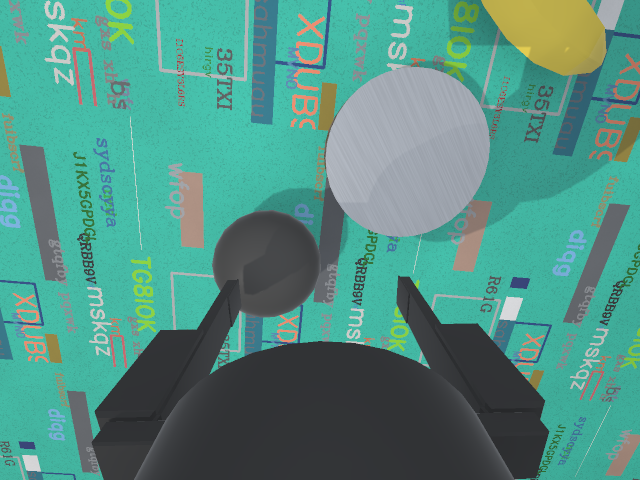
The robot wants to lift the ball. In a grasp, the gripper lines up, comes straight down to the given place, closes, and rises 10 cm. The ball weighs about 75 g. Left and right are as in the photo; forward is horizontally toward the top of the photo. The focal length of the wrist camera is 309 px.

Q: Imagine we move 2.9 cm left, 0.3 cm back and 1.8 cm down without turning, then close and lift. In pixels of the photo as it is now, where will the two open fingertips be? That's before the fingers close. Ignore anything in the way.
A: [193, 281] and [333, 278]

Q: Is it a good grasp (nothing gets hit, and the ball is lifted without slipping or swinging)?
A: No.

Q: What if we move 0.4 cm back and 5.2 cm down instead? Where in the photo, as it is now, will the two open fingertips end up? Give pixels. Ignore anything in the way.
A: [259, 259] and [376, 257]

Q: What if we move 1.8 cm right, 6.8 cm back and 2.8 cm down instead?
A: [287, 368] and [405, 365]
